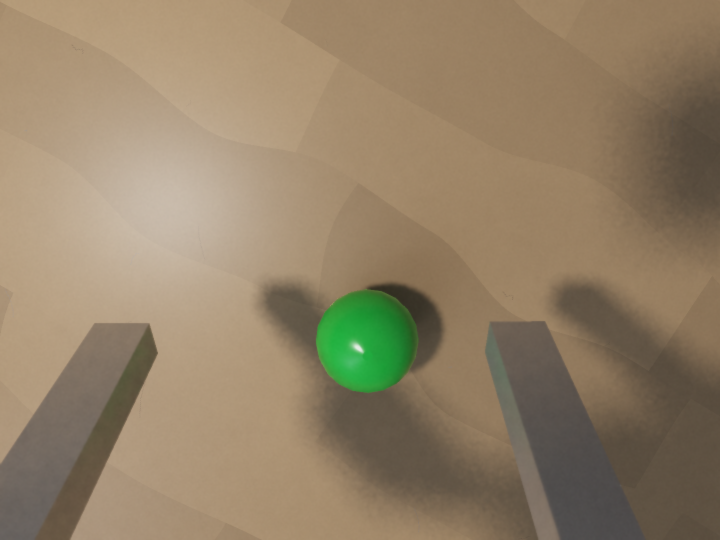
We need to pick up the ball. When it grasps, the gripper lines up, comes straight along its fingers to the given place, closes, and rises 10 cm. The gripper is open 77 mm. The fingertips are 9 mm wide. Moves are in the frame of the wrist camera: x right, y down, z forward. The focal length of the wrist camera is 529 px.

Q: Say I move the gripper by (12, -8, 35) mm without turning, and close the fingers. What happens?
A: It slips out as the fingers close.
